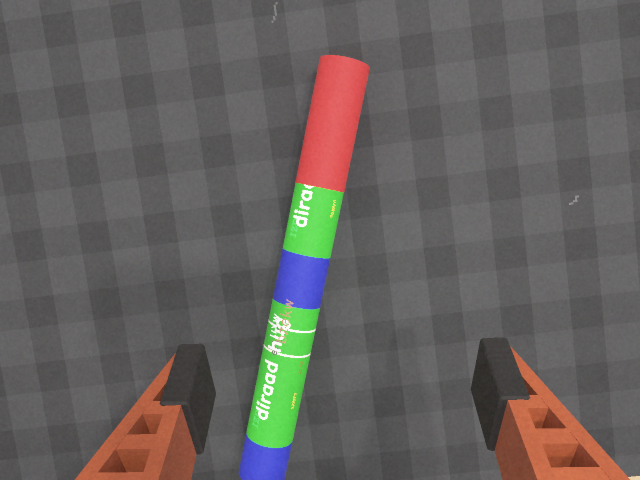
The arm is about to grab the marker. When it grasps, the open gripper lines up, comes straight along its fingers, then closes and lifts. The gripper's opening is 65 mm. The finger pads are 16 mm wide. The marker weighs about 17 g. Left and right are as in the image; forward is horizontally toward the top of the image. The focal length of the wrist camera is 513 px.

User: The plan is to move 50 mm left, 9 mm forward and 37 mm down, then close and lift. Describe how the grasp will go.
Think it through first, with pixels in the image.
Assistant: Open fingertips: [83, 300] and [284, 295]
Their height above the table: 15 mm
Way in: a finger hits the marker at [290, 329].
Answer: A finger hits the marker on the way in.
